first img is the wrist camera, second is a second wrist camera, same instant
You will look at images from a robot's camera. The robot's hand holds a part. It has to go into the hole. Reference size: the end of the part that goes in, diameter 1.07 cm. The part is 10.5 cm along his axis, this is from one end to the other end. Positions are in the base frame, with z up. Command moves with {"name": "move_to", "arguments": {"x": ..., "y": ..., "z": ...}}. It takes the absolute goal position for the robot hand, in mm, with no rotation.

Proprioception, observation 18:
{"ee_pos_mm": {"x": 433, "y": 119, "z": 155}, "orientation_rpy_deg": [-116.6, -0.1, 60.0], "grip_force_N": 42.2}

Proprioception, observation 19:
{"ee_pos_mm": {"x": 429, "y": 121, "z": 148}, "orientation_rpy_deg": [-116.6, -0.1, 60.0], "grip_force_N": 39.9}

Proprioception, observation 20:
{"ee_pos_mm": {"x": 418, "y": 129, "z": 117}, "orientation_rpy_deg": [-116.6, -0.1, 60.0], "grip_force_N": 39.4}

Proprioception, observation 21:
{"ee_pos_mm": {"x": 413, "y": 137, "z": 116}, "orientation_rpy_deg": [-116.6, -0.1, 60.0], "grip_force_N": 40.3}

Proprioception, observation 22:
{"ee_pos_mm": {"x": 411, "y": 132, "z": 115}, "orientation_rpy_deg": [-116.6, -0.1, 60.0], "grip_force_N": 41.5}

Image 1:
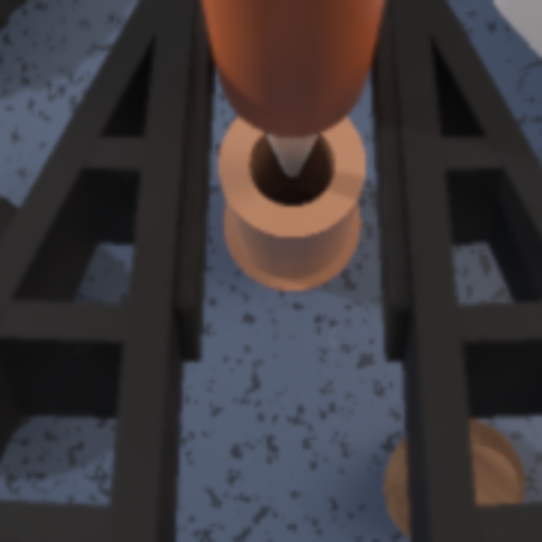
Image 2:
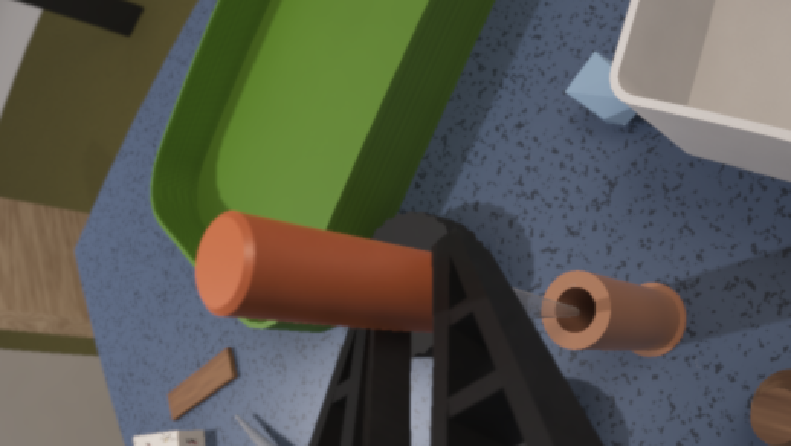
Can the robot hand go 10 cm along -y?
{"name": "move_to", "arguments": {"x": 411, "y": 32, "z": 115}}
